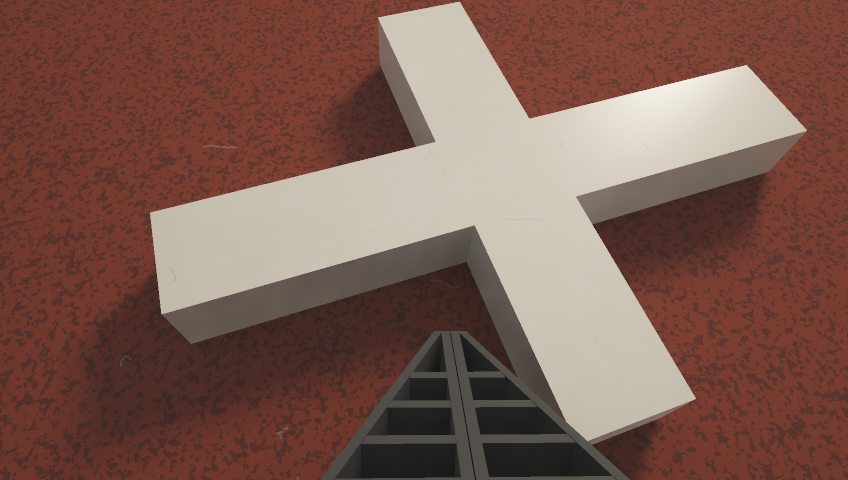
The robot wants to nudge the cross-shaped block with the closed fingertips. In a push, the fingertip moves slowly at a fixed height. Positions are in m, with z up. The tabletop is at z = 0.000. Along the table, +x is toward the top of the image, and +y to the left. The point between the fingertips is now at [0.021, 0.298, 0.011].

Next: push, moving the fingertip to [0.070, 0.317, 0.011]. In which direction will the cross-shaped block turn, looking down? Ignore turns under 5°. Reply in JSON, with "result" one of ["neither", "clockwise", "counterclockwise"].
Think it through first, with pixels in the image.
The push goes from [449, 353] to [374, 173].
In the image, it goes mostly up.
The center of mass is at [498, 189].
The push's line passes left of the center of mass.
Pushing up, left of the center of mass, turns it clockwise.
Answer: {"result": "clockwise"}
